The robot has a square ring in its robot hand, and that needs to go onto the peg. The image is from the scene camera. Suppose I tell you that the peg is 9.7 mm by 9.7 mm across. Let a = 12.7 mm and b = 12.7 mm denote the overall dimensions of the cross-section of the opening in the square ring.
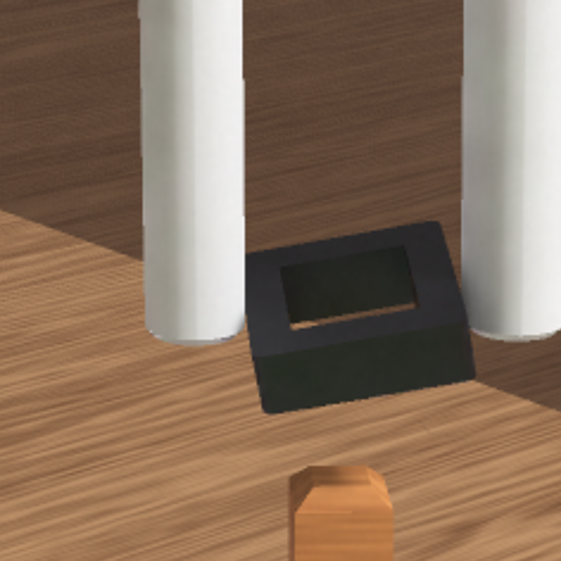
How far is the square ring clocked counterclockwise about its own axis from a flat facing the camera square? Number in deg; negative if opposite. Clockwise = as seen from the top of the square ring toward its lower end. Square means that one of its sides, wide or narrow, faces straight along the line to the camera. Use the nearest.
1
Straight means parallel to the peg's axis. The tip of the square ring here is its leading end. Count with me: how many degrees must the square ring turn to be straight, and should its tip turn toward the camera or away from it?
12 degrees, toward the camera.
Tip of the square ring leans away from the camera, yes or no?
Yes
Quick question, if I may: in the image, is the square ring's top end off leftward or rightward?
It is off 9° leftward.
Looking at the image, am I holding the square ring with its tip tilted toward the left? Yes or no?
No
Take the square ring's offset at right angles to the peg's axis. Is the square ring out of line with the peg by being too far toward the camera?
No
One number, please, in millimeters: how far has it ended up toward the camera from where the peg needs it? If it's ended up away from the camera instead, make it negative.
-2.8 mm
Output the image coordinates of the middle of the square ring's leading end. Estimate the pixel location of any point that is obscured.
(358, 345)
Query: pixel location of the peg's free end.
(339, 475)
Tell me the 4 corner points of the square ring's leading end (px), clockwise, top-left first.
(247, 311), (448, 276), (478, 381), (263, 418)
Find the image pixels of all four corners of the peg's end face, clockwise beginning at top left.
(309, 465), (365, 465), (371, 486), (313, 486)
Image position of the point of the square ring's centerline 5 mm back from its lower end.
(351, 302)
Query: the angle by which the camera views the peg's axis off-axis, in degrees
68
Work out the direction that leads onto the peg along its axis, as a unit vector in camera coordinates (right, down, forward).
[0.04, 0.97, 0.24]
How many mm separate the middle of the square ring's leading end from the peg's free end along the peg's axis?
12.9 mm
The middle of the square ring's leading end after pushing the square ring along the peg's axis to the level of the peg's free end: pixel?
(358, 466)
